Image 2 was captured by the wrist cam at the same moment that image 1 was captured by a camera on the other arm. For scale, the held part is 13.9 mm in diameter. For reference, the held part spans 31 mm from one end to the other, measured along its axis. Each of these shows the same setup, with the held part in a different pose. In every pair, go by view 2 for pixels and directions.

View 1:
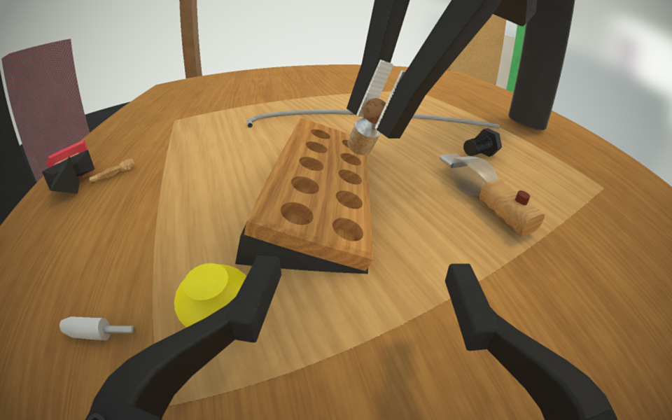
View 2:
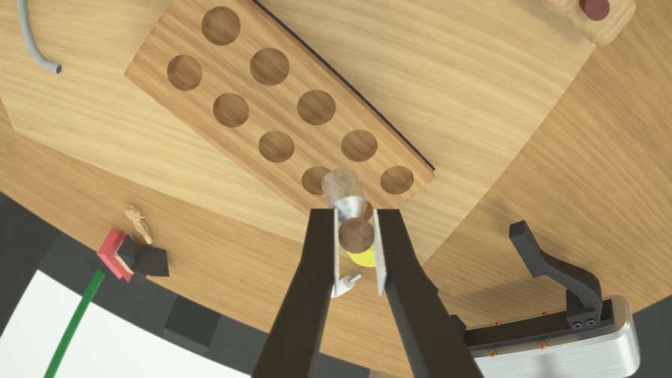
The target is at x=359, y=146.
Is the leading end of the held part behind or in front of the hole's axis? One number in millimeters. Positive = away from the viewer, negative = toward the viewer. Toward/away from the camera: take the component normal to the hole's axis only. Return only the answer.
-2.3

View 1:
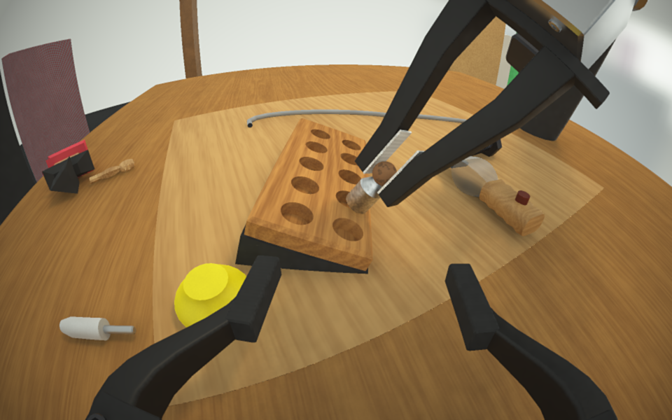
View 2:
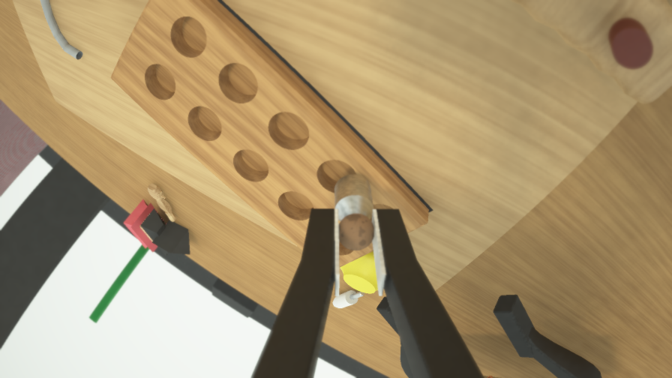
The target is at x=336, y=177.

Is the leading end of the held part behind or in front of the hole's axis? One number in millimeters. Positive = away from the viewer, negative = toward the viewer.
+0.4

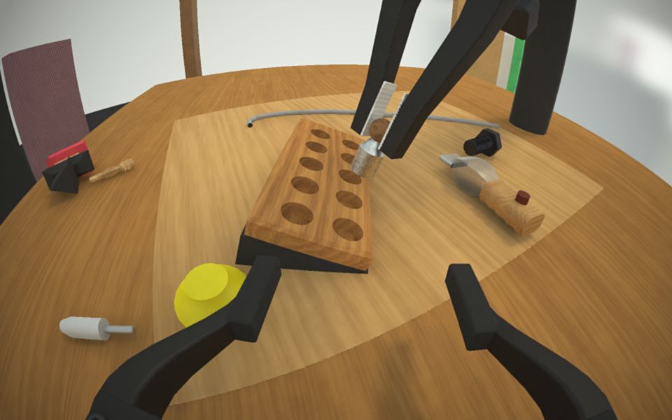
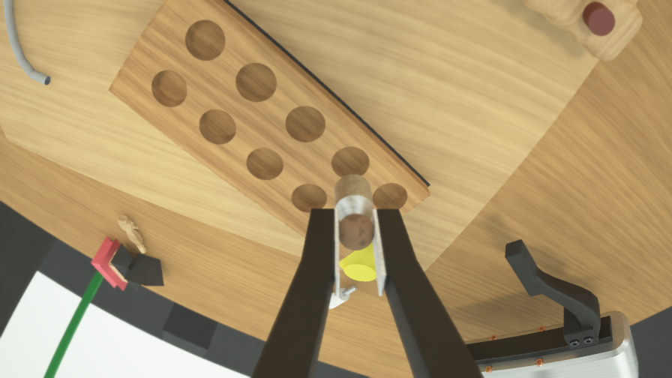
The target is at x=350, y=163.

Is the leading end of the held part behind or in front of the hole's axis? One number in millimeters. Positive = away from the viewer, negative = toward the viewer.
0.0

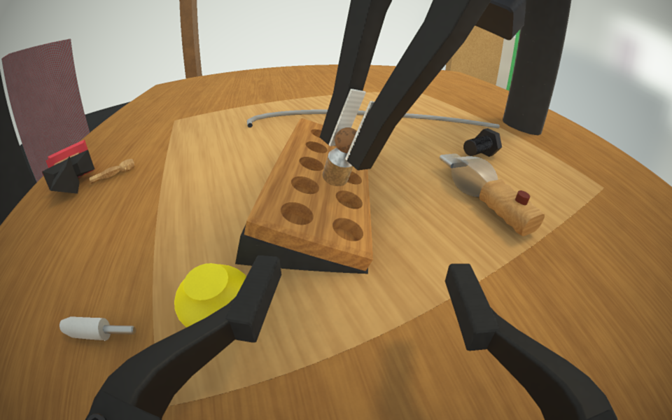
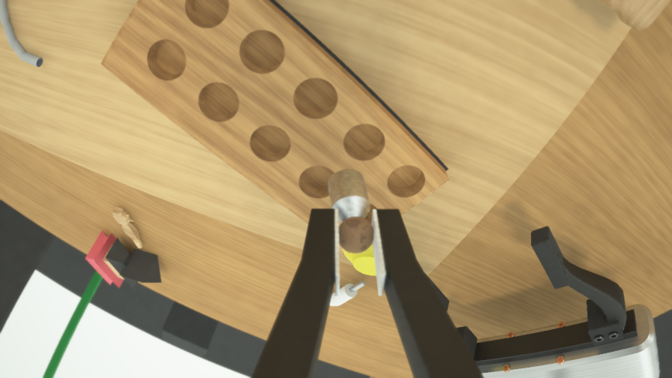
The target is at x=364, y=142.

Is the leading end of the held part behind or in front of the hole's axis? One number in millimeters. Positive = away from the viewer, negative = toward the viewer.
+9.5

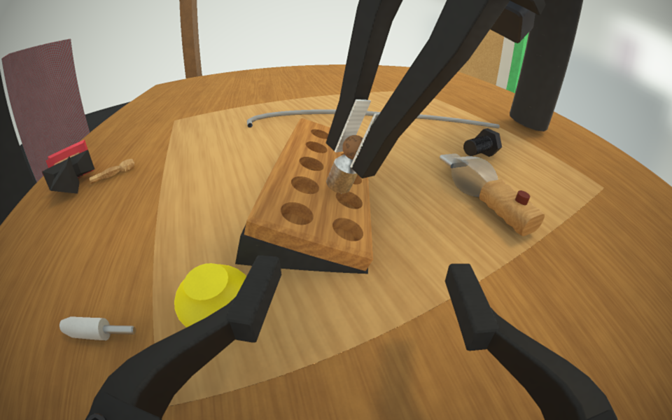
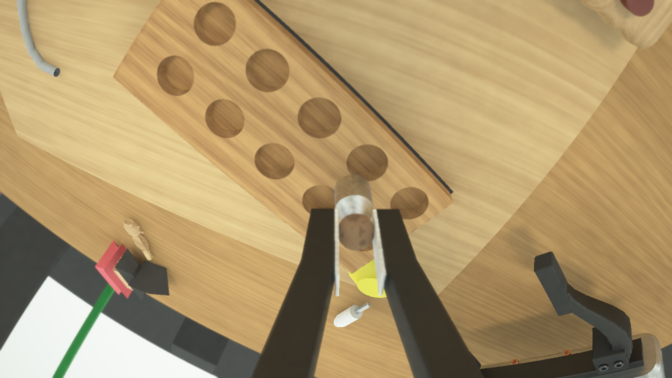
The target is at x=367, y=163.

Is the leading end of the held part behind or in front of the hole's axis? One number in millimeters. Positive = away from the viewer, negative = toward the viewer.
+7.3
